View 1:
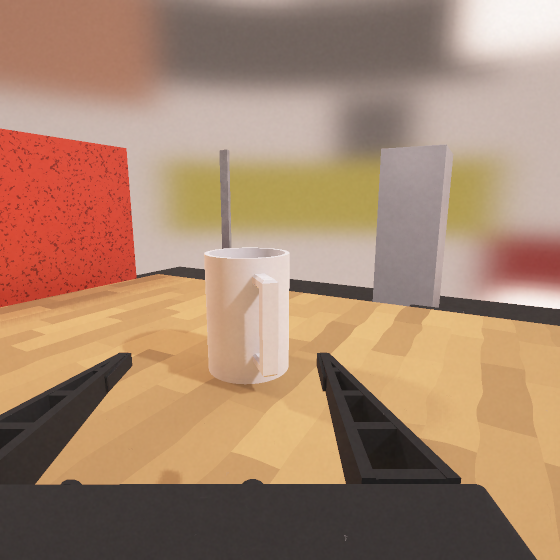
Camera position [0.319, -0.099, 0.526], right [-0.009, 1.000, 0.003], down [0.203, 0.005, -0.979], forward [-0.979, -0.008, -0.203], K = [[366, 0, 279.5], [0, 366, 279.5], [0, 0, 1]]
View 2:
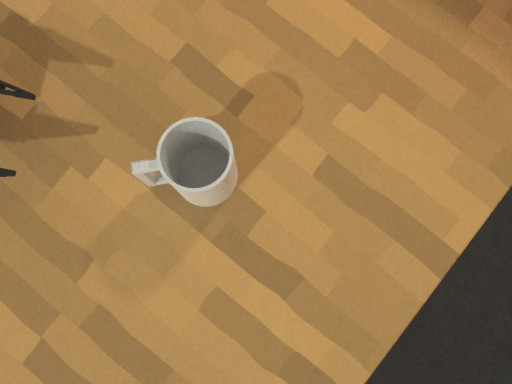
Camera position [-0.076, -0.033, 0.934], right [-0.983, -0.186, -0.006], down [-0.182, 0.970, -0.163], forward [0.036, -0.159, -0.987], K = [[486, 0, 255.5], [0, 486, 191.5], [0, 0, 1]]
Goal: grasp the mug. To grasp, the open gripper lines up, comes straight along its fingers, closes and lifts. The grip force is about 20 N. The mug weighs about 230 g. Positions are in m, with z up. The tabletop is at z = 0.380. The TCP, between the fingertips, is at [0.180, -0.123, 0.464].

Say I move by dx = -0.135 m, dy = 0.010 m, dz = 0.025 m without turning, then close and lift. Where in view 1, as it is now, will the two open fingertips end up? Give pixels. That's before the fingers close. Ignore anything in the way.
[214, 254] and [314, 254]

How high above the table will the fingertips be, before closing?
0.109 m

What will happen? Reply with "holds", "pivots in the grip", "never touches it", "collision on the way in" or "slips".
never touches it

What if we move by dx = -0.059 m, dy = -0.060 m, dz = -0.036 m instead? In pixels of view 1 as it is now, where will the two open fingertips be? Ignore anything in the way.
[75, 375] and [203, 375]

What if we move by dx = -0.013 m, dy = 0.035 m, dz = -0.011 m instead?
[222, 371] and [390, 372]
